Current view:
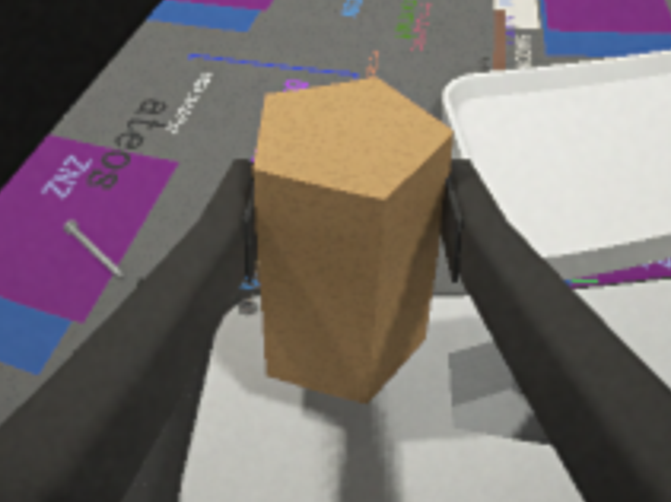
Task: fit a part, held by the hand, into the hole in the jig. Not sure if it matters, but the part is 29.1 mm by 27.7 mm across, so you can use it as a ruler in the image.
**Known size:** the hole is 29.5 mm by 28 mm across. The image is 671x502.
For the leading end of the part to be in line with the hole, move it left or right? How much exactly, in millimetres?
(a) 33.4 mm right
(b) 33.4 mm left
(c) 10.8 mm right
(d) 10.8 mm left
a
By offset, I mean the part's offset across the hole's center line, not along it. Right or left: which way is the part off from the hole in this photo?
It's off to the left.
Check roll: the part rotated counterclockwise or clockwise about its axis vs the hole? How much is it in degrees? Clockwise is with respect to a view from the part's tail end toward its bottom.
Counterclockwise, 2.2°
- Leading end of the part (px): [339, 340]
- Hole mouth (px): [516, 386]
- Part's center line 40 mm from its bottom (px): [345, 183]
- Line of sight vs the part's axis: 37.0°
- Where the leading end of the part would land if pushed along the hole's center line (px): [339, 380]
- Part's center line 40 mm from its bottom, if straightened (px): [339, 184]
